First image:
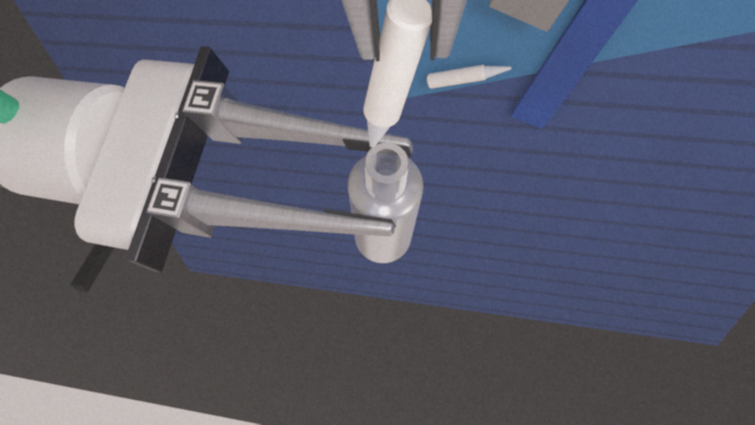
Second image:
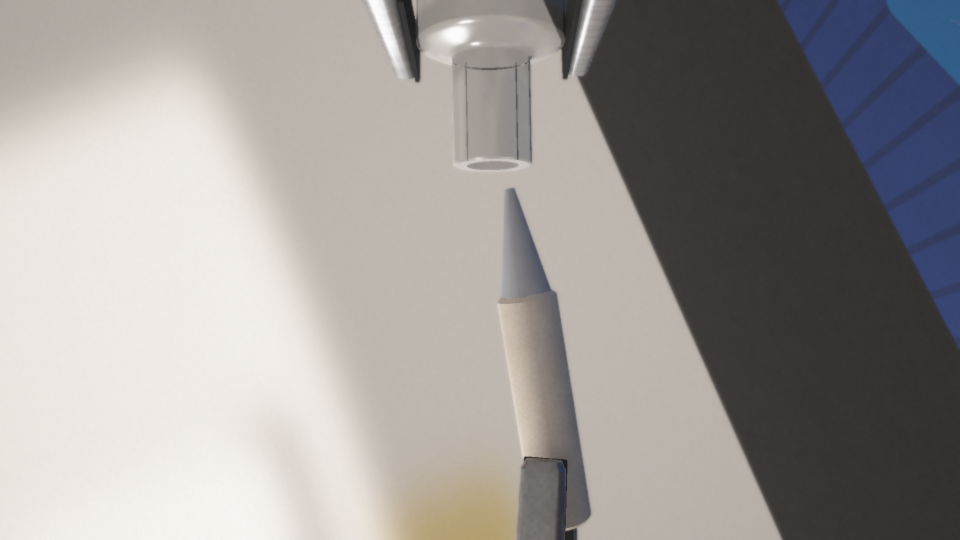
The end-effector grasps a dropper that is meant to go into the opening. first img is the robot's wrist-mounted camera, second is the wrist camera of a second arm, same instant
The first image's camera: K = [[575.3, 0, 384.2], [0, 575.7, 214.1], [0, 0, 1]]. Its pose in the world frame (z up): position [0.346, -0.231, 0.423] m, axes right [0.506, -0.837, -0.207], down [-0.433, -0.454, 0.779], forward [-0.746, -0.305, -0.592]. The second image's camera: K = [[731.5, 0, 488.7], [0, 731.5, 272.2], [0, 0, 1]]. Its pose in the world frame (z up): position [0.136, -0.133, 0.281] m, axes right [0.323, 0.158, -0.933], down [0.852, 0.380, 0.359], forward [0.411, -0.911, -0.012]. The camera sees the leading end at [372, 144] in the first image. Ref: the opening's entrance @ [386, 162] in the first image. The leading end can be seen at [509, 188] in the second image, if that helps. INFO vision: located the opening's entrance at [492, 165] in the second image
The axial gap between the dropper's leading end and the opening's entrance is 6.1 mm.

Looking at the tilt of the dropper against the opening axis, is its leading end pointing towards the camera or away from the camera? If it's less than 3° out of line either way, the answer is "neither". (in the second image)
towards

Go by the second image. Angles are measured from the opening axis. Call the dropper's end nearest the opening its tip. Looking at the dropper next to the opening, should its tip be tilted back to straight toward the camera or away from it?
Its tip should be tilted back away from the camera.

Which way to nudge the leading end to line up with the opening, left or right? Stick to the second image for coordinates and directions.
left

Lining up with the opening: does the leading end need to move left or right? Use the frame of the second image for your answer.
left

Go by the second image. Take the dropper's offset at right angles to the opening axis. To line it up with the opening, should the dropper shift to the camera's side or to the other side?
the other side
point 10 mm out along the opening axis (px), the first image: [387, 152]
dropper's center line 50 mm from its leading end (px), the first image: [395, 65]
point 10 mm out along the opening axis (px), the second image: [493, 210]
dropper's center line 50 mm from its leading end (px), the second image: [545, 413]
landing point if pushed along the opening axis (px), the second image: [508, 160]
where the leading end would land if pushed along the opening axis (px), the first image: [372, 150]
